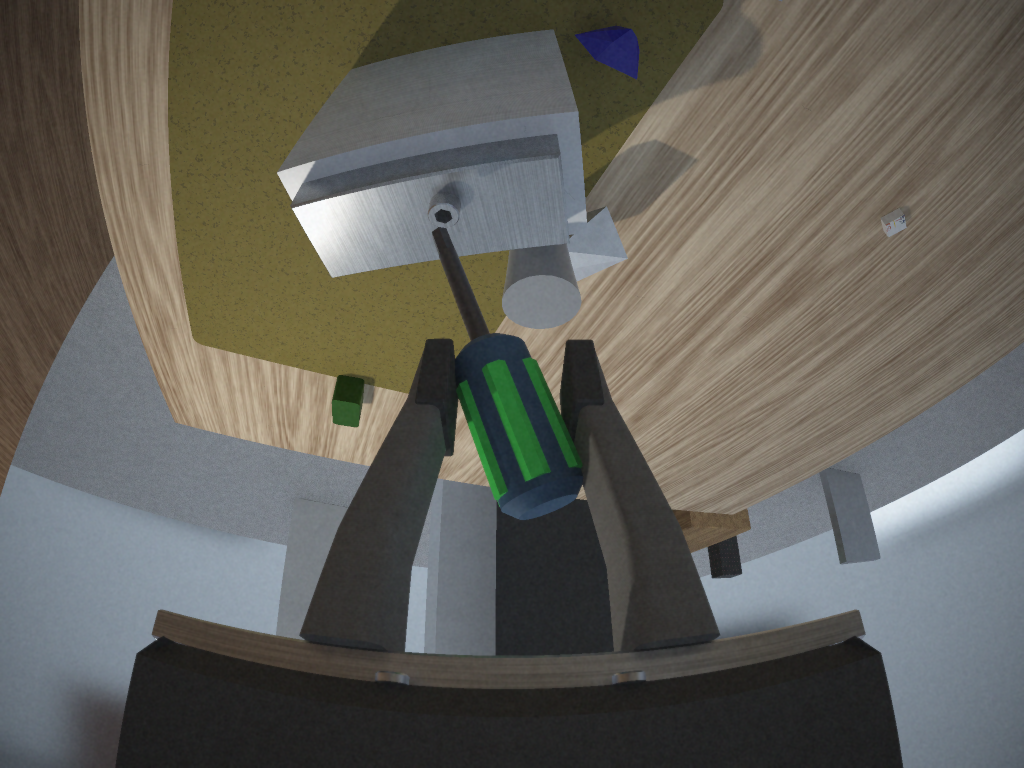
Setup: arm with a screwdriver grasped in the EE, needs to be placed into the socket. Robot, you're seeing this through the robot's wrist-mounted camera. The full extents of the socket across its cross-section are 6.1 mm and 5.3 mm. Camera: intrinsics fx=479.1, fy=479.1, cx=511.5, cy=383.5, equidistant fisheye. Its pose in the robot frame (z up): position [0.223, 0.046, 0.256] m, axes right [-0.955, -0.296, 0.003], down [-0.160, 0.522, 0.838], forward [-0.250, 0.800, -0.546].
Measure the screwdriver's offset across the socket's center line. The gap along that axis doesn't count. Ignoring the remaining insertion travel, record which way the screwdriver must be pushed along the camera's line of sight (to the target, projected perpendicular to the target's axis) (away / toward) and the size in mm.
Away, 1 mm
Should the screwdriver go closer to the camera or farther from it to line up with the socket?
Farther
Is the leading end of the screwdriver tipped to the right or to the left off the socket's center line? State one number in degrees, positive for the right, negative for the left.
-21
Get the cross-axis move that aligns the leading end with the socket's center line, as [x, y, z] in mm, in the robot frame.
[-0.6, 1.2, 0.0]
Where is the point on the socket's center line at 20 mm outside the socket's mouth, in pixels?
(436, 257)
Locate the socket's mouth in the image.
(443, 216)
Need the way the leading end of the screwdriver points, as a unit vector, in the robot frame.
[0.35, 0.01, -0.94]
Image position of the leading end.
(439, 232)
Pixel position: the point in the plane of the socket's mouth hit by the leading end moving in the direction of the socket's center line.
(442, 213)
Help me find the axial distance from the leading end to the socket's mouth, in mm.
10
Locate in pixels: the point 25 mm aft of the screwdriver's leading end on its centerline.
(462, 291)
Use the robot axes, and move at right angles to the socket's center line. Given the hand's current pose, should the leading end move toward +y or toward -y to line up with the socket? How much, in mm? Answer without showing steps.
1 mm +y
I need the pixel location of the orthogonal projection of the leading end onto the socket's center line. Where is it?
(440, 235)
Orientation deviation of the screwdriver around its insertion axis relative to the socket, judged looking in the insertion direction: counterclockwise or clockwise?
clockwise
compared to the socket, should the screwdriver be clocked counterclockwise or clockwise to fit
counterclockwise
